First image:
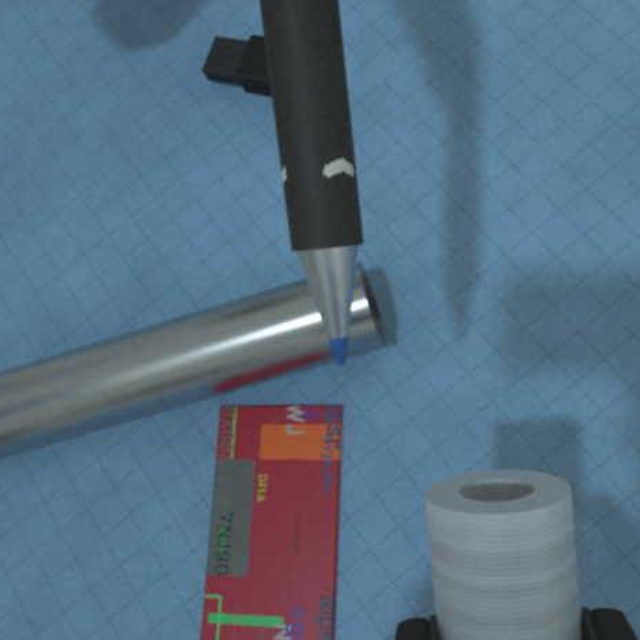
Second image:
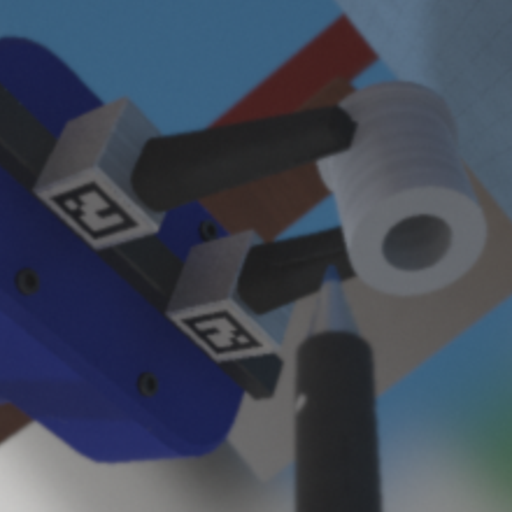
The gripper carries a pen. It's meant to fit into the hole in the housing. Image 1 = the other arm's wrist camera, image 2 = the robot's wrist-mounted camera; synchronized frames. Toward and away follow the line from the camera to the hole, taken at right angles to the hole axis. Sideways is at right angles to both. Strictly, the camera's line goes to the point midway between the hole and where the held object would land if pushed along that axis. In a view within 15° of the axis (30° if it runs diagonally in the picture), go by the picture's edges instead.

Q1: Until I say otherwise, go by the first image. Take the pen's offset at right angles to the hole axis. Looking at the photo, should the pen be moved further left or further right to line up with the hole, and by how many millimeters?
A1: Further right, 18.7 mm

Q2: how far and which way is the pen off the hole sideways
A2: 18.7 mm left

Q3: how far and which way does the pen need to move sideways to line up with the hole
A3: 18.7 mm right

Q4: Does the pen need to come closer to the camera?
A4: No.

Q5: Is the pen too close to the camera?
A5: Yes.

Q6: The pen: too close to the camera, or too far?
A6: Too close

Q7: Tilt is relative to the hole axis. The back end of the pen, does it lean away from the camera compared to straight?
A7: No

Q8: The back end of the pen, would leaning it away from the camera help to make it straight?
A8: Yes

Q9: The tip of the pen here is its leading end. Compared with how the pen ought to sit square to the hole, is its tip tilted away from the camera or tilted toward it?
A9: Away from the camera
